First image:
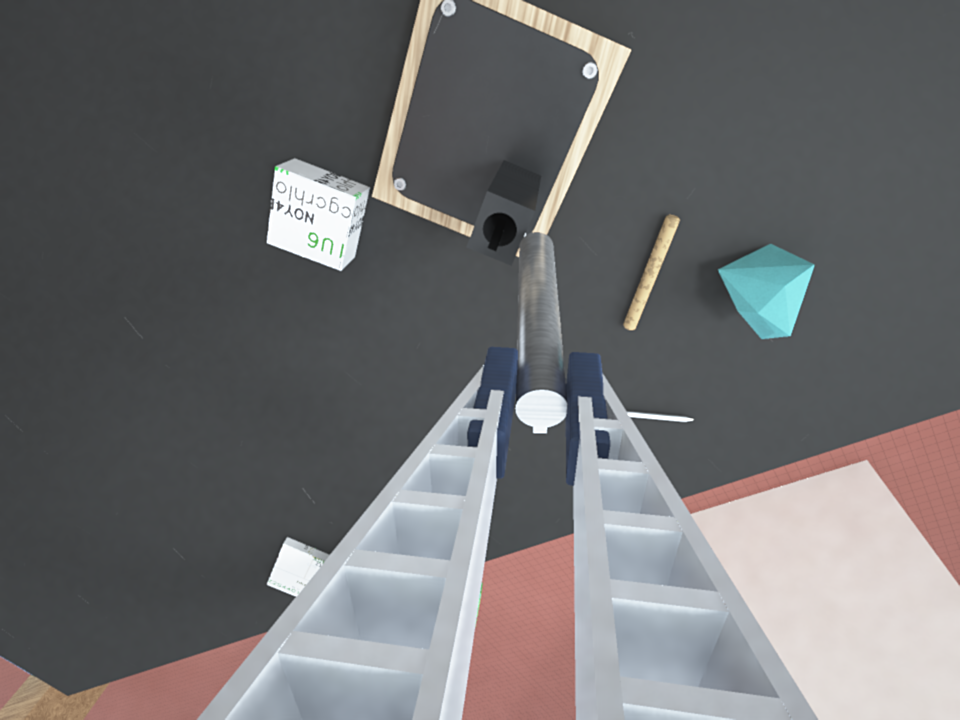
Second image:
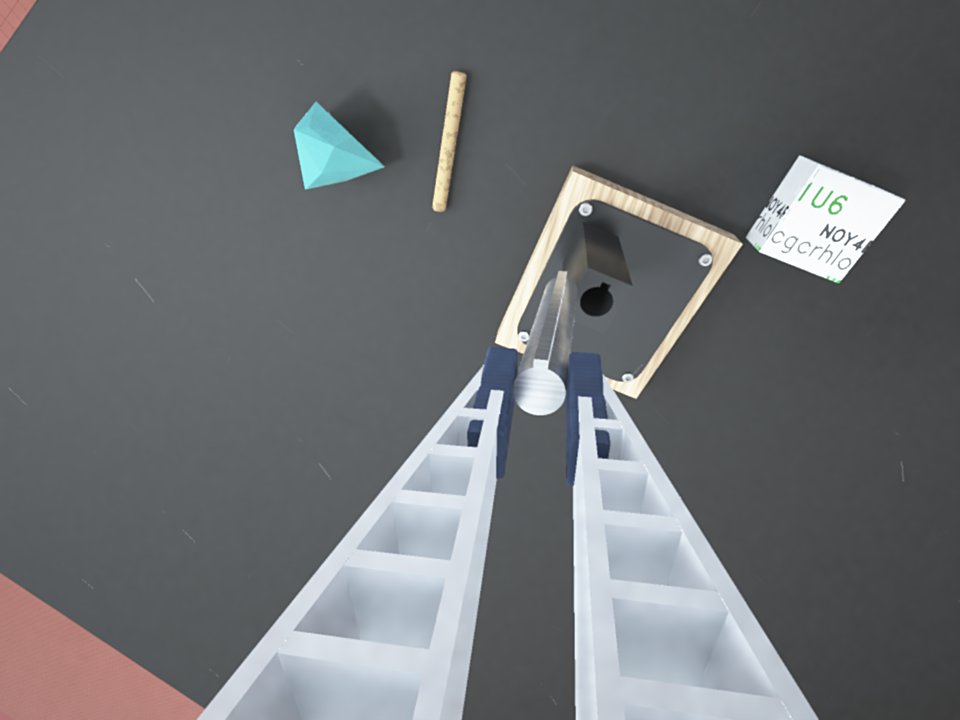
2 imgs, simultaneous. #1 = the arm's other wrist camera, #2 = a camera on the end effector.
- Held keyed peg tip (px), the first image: (536, 247)
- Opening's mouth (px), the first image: (499, 229)
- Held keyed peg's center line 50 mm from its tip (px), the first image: (539, 329)
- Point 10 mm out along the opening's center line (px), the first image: (496, 238)
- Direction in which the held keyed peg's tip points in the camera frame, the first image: [0.07, -0.63, 0.78]
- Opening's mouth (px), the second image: (596, 301)
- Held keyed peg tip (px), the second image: (561, 292)
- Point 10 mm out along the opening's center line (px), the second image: (597, 313)
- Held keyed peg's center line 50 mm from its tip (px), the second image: (550, 341)
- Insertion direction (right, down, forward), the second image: [0.14, -0.52, 0.85]
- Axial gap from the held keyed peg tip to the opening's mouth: 3.8 mm
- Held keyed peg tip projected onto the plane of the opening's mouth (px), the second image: (561, 288)
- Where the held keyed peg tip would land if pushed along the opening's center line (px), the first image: (536, 244)
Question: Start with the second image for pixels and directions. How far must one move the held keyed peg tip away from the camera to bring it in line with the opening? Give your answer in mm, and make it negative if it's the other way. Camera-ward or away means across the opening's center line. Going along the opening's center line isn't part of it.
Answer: 6.8
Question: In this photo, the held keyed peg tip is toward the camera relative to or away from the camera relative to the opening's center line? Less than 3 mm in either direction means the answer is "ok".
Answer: Toward
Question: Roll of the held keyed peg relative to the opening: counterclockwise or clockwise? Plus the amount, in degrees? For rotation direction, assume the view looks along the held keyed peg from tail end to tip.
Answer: Counterclockwise, 21°
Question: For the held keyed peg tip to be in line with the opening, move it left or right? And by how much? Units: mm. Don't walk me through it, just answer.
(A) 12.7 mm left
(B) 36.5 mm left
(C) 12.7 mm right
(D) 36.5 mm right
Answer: C
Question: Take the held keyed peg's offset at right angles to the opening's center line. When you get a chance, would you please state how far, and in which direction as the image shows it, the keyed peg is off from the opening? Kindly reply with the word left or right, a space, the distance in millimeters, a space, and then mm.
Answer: left 12.7 mm
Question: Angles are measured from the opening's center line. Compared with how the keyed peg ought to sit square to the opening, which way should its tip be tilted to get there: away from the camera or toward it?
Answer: Toward it
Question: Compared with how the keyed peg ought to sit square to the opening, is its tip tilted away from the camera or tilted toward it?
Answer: Away from the camera
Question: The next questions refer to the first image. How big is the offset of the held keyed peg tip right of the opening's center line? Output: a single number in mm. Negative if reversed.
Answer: 14.2
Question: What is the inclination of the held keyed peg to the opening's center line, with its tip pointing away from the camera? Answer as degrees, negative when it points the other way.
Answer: -7
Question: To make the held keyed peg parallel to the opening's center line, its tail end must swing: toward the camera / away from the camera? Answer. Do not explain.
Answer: Toward
